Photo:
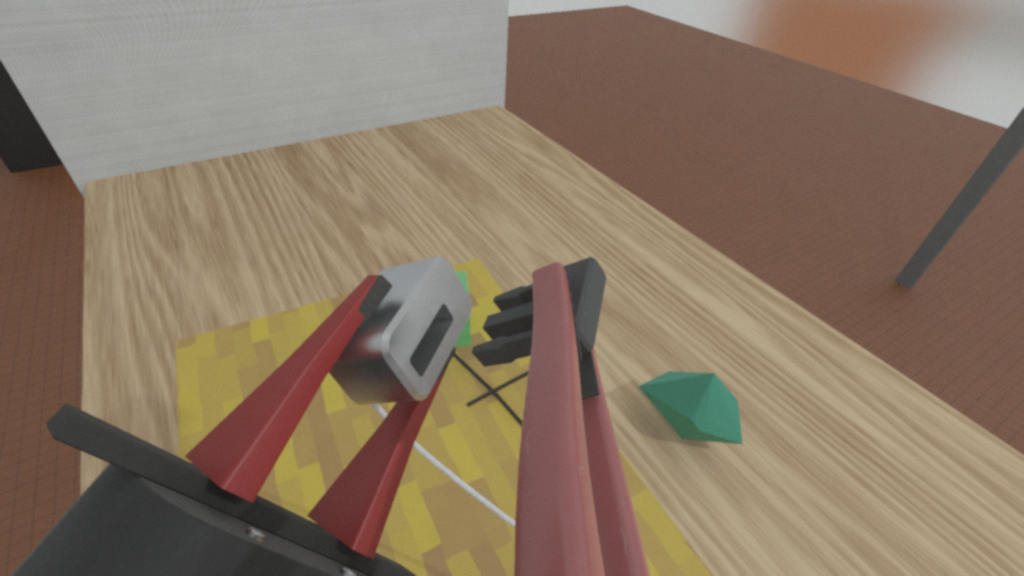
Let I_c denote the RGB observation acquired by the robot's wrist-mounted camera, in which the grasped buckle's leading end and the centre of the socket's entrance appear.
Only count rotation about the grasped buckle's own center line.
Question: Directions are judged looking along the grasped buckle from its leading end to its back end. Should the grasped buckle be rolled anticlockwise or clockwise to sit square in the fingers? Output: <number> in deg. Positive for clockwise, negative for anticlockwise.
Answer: 0
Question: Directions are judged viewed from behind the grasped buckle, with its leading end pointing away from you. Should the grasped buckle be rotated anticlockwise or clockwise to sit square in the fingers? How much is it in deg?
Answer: 0°
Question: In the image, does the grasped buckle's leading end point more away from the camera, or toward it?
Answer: away
